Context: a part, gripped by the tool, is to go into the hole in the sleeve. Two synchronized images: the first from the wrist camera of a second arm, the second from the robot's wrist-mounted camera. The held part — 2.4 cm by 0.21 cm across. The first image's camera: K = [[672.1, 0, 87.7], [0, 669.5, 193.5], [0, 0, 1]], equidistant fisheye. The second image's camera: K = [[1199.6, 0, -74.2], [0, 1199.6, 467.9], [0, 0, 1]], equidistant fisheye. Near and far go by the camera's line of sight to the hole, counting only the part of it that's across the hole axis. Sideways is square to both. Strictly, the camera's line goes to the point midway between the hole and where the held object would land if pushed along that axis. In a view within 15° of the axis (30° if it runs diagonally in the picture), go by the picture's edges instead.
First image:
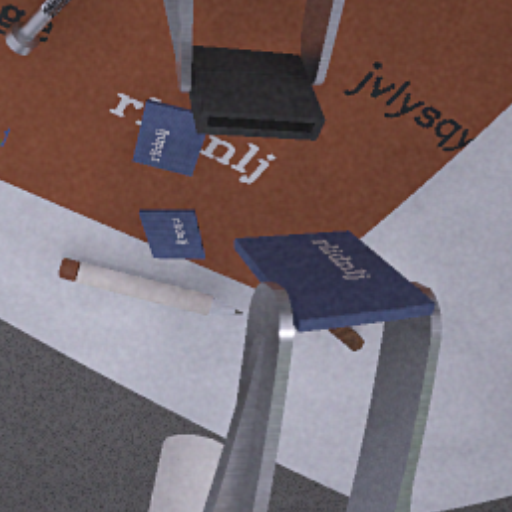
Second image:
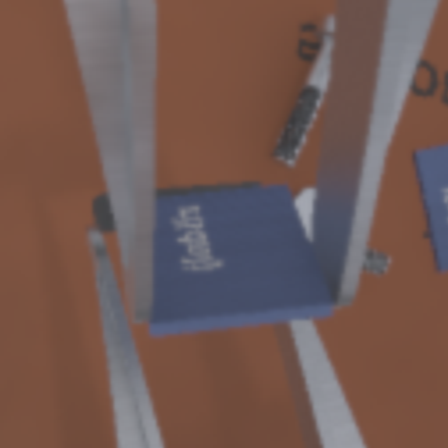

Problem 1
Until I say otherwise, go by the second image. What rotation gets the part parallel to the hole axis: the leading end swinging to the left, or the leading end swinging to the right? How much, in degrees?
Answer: 1° right

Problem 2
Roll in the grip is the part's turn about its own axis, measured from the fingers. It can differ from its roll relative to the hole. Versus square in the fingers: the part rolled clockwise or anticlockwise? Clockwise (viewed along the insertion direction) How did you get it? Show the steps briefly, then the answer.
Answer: Across its leading end, its midline runs from [129, 207] to [287, 189]
Square in the fingers, that would run from [129, 202] to [287, 194]
So it's rolled about 4° anticlockwise
Answer: Anticlockwise

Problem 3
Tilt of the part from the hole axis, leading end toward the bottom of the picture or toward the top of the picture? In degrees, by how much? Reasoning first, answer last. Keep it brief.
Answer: Leading end at [208, 197]
30 mm back along its center line: [240, 311]
If it were straight, that would be at [245, 189]
The difference has a component of 122.9 px toward the bottom of the picture
At about 7.87 px/mm, that's 122.9 / 7.87 = 15.6 mm
Its rear end leans asin(15.6 / 30) = 31° that way, so its leading end points toward the top of the picture
Answer: 31° up

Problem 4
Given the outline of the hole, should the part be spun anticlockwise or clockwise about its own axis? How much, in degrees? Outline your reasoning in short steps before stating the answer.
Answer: Across its leading end, its midline runs from [129, 207] to [287, 189]
Matched to the hole, that would run from [129, 203] to [287, 193]
So it's rolled about 3° anticlockwise
Answer: 3° clockwise

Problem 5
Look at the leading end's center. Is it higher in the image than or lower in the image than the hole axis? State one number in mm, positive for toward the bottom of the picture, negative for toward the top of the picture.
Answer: -0.3
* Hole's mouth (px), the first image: [262, 126]
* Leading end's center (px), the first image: [292, 239]
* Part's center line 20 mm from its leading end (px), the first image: [337, 284]
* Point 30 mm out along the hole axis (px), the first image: [292, 235]
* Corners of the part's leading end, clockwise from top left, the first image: [234, 237], [348, 230], [347, 240], [233, 248]
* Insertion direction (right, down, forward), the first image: [-0.03, -0.76, 0.65]
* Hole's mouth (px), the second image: [182, 206]
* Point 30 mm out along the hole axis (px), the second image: [209, 200]
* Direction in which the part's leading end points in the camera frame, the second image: [0.06, -0.67, 0.74]
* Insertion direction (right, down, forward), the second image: [0.08, -0.19, 0.98]
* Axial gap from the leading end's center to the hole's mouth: 30.6 mm
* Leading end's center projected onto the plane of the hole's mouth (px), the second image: [182, 204]
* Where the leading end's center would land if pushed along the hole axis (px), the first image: [262, 127]

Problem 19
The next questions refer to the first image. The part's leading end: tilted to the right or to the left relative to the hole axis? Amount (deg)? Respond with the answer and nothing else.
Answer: 16° left
